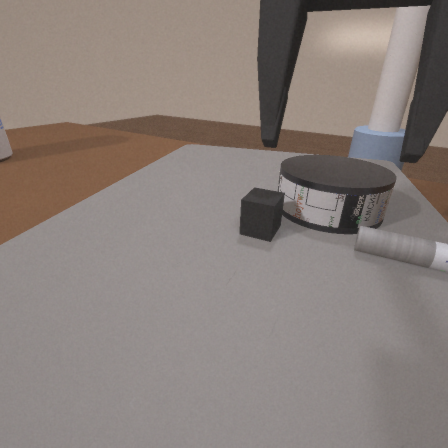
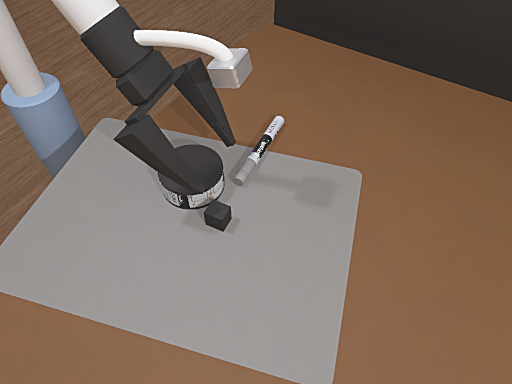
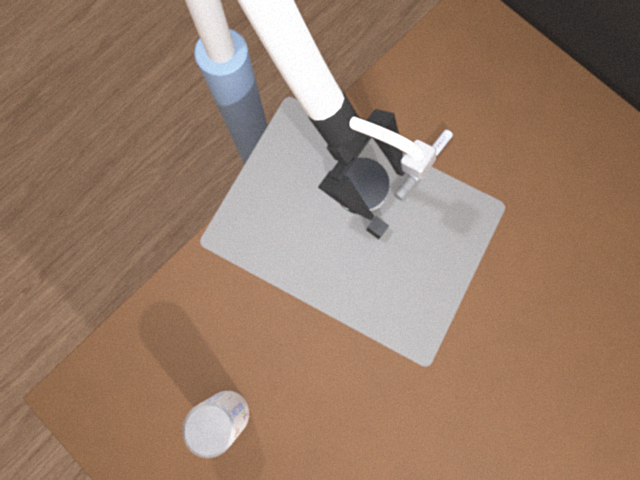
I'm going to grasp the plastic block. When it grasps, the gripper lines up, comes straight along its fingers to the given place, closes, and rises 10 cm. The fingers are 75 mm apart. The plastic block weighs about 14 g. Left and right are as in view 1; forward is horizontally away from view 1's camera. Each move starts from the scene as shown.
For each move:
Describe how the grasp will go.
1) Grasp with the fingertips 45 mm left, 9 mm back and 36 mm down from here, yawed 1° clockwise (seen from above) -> It's held firmly, and lifts cleanly.
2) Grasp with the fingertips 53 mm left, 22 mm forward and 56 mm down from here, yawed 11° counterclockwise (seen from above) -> A finger hits the can on the way in.
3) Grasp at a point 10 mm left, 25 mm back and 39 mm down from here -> A finger hits the plastic block on the way in.
